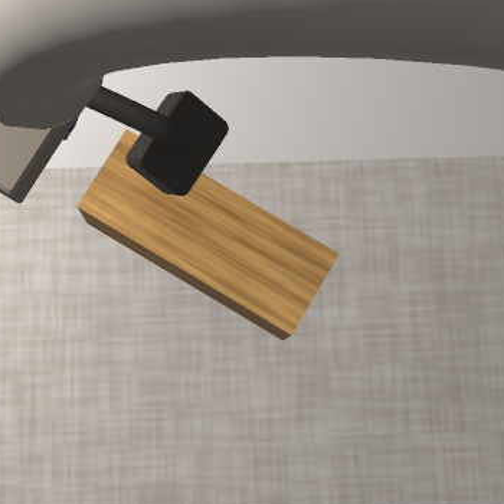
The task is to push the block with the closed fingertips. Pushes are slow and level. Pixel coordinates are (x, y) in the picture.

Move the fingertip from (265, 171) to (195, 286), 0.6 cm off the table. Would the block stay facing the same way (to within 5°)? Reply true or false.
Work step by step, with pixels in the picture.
In the picture, it goes mostly down.
The center of mass is at (206, 237). Projected to the push's height, it's at (206, 243).
The push's line passes right of the center of mass.
Pushing down, right of the center of mass, turns it clockwise.
Answer: false
